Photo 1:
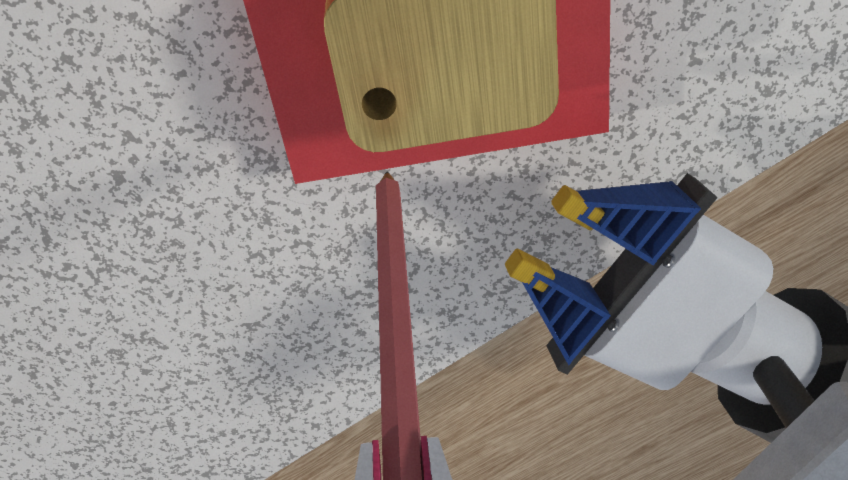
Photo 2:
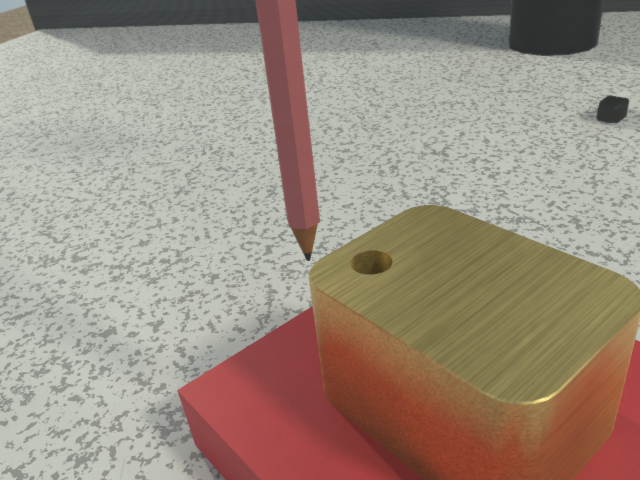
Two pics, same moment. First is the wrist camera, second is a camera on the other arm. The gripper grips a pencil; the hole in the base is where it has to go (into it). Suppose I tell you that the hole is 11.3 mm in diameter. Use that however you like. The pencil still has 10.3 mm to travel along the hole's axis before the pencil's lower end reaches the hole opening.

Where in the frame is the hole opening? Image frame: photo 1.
[379, 104]
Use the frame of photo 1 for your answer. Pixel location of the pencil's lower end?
[387, 172]
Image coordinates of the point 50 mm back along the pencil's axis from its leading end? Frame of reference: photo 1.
[391, 261]
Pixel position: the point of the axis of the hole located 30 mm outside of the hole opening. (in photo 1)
[382, 146]
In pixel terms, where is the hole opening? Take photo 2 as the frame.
[371, 262]
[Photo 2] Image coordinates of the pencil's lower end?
[308, 260]
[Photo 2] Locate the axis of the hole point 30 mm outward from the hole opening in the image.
[364, 159]
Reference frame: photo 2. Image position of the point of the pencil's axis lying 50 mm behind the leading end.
[281, 48]
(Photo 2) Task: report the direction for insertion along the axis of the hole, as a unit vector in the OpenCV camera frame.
[0.10, 0.84, 0.53]
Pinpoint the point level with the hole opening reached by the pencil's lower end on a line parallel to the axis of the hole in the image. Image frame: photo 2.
[313, 294]
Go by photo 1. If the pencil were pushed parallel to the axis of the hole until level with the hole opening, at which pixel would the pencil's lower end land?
[385, 157]
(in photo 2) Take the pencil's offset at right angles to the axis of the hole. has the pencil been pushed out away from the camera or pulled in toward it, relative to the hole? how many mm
pulled in toward the camera, 11.4 mm
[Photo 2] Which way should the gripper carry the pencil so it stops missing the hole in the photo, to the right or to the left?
It should carry it to the right.
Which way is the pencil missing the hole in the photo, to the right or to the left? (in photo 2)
It's missing it to the left.
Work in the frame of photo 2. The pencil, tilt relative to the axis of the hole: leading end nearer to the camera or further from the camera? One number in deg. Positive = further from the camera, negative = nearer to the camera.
-1
